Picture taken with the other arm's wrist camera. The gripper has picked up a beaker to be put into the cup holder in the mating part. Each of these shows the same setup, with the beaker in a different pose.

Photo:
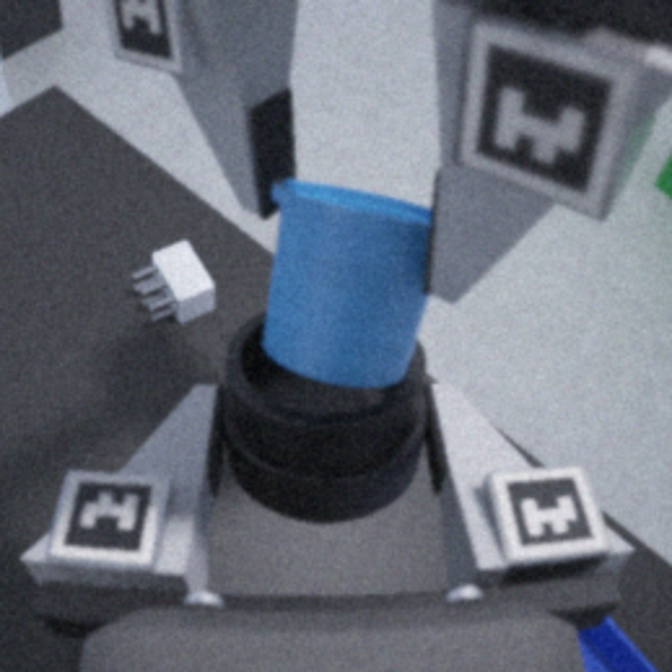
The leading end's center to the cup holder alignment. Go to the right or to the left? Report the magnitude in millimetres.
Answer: 1.5 mm left

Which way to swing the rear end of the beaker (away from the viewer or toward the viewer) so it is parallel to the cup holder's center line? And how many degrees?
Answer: 18 degrees toward

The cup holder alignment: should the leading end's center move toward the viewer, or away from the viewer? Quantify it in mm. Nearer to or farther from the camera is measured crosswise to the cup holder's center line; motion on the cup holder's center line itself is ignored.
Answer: 5.5 mm away

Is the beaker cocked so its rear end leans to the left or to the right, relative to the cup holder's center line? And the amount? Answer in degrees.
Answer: 11 degrees right

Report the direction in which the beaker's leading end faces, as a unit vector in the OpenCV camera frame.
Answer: [-0.19, 0.95, 0.26]

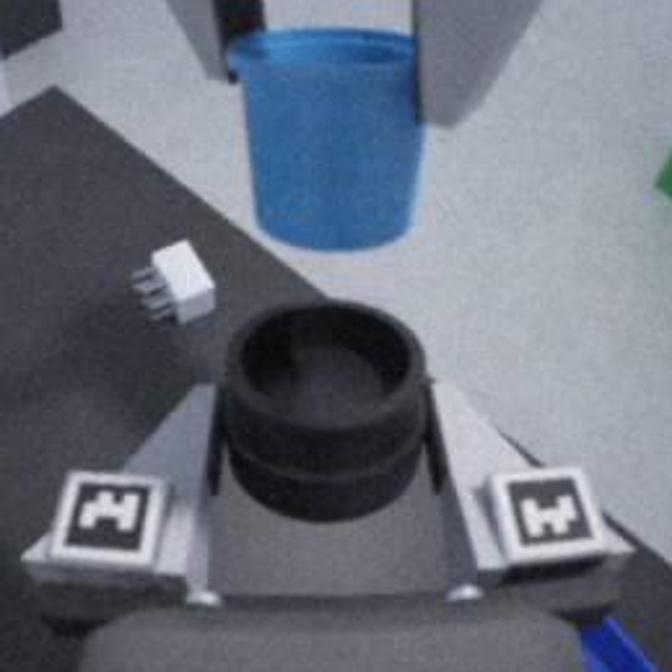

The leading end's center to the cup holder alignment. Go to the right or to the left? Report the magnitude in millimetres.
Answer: 0.9 mm left

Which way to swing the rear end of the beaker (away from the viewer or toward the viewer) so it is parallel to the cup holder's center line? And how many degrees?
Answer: 0 degrees

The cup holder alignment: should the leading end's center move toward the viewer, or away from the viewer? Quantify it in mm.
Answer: 1.1 mm away

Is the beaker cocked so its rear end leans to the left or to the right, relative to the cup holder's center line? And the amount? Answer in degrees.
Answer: 0 degrees

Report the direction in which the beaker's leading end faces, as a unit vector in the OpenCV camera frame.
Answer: [0.00, 0.84, 0.54]

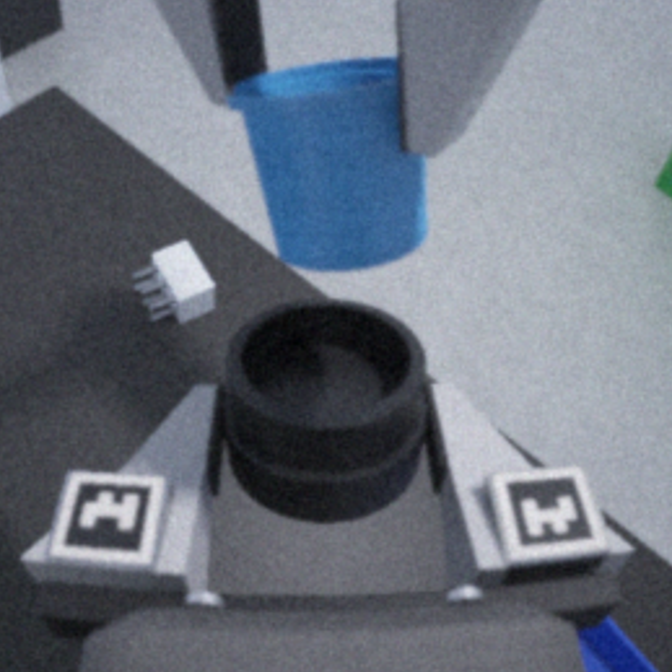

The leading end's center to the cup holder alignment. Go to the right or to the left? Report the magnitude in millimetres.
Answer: 3.7 mm left

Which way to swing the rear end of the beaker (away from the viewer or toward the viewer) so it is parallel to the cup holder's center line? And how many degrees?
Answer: 5 degrees toward

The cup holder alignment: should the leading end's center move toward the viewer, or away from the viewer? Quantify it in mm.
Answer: 0.8 mm toward

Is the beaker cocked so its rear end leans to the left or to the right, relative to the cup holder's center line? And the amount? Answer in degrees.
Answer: 9 degrees left

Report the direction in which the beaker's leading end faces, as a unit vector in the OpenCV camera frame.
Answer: [0.15, 0.87, 0.46]

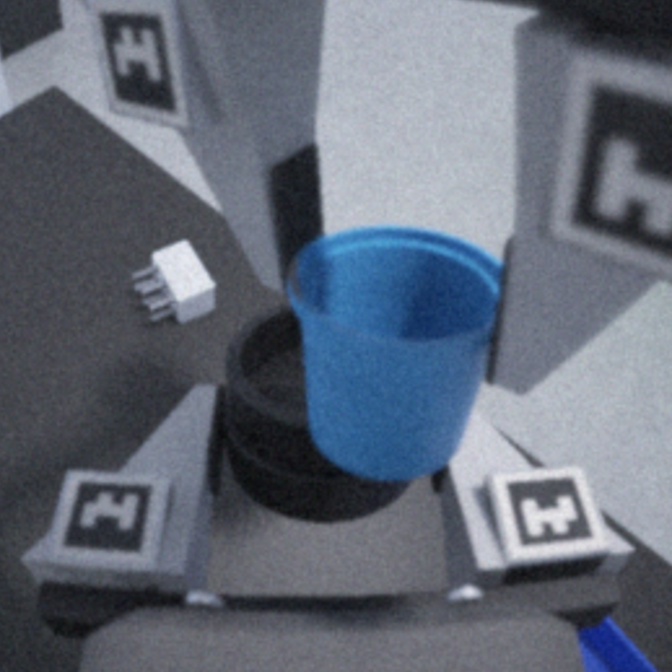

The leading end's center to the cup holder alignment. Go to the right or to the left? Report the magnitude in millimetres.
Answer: 10.6 mm left

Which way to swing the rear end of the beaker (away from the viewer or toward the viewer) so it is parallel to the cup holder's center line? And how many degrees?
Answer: 1 degree toward

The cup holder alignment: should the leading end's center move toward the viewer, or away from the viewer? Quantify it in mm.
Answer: 17.3 mm away

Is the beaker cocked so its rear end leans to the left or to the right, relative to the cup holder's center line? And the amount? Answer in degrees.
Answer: 1 degree right

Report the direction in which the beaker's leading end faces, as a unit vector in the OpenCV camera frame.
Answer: [-0.01, 0.85, 0.53]

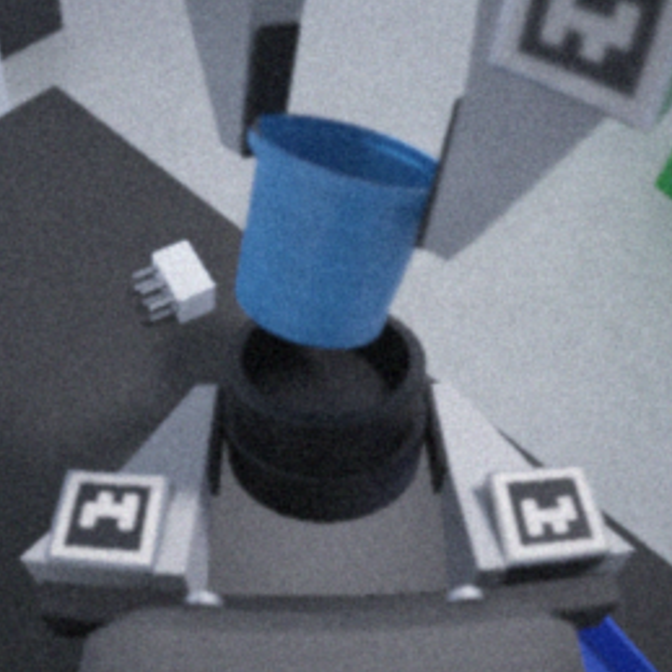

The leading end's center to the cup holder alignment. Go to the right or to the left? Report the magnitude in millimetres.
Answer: 2.7 mm right

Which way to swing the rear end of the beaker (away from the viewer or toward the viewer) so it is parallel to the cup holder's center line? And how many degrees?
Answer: 4 degrees toward

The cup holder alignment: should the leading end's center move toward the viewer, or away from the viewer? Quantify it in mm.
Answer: 4.4 mm away

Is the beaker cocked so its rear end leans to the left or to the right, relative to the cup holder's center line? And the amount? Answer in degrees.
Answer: 14 degrees right

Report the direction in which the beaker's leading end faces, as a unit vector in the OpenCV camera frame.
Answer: [-0.25, 0.85, 0.47]

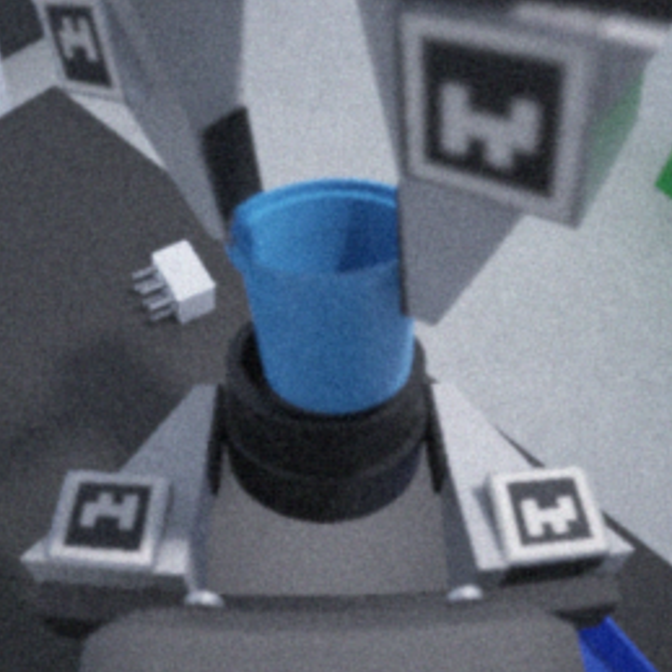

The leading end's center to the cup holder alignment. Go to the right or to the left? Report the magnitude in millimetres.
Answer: 2.0 mm left

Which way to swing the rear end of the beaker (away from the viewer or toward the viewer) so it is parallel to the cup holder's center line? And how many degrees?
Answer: 1 degree away

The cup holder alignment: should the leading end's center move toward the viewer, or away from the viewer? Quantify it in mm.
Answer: 6.4 mm away

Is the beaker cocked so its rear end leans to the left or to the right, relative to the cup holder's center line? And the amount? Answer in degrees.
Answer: 4 degrees left

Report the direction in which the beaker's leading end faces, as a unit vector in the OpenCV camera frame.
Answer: [0.07, 0.83, 0.56]

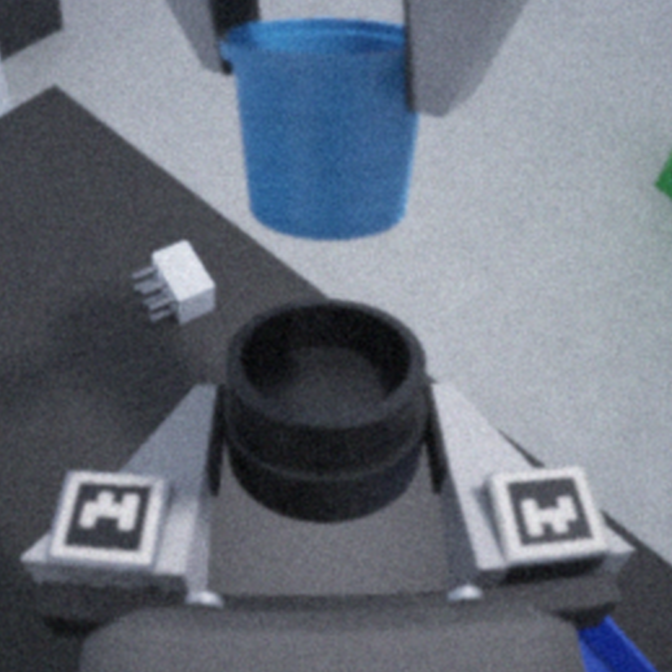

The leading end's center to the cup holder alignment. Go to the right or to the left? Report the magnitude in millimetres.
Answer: 0.0 mm

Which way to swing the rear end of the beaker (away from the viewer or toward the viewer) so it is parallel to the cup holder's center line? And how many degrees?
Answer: 0 degrees

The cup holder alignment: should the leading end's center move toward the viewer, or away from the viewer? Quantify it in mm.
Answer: 0.0 mm

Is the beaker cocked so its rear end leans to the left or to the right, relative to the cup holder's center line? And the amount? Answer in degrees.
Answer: 0 degrees

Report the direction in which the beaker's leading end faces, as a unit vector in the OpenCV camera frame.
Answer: [0.00, 0.84, 0.55]

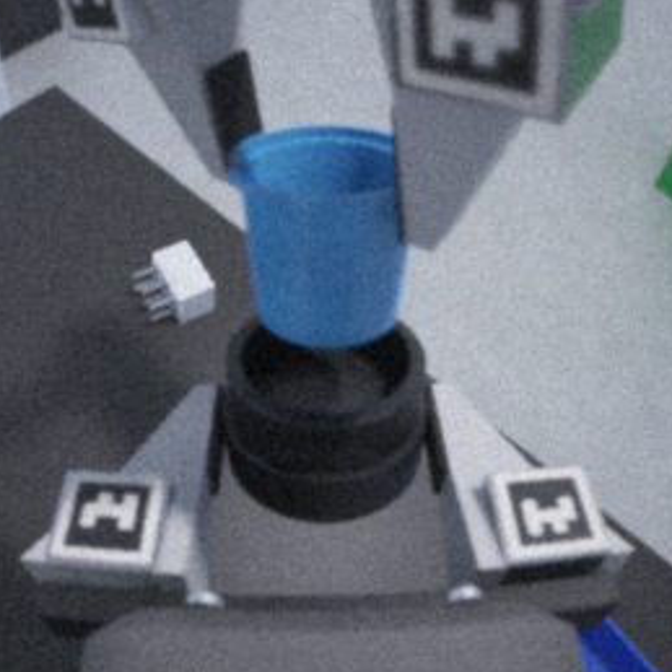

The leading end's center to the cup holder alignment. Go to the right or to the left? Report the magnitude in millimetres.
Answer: 0.2 mm left

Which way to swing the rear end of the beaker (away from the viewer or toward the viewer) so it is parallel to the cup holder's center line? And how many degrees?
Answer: 0 degrees

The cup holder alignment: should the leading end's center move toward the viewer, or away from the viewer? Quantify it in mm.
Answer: 0.0 mm

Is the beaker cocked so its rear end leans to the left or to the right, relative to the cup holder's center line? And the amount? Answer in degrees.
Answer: 0 degrees

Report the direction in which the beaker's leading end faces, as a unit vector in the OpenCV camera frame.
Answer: [0.00, 0.84, 0.55]
